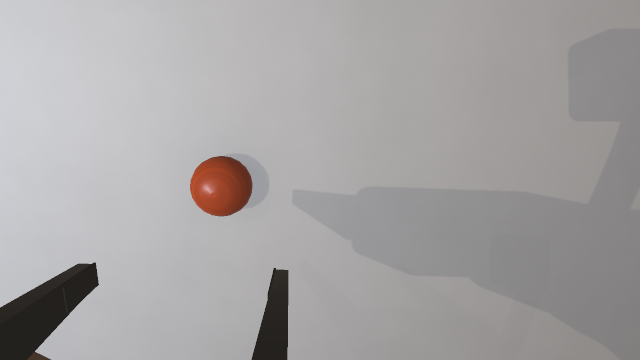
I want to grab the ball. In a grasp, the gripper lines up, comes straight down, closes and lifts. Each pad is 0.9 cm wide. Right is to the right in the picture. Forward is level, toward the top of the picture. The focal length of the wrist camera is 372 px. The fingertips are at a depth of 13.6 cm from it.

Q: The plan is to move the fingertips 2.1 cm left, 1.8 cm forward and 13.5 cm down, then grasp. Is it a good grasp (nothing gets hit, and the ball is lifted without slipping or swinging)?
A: No.
